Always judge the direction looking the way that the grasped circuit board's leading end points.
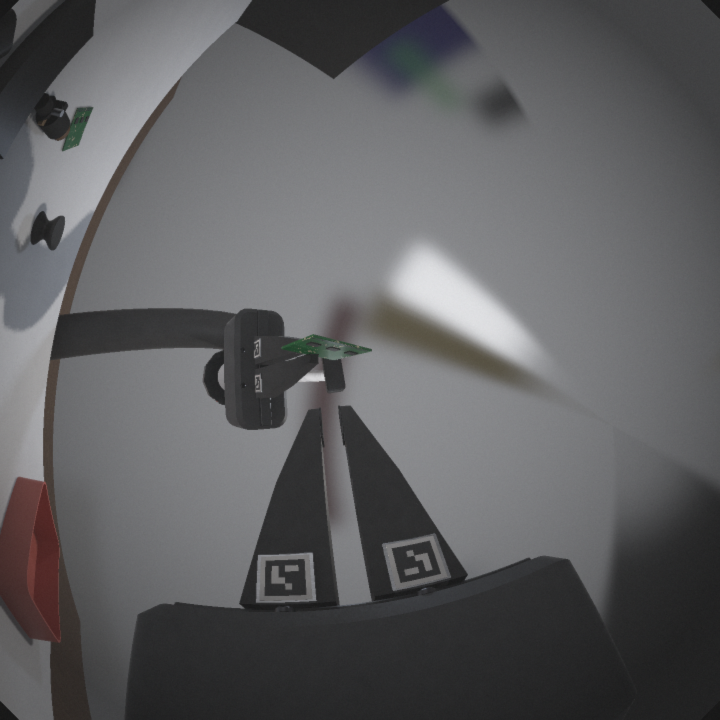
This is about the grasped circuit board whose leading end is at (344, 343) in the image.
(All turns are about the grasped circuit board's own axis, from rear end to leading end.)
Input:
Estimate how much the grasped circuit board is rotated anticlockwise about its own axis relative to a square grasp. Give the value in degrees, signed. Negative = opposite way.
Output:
9
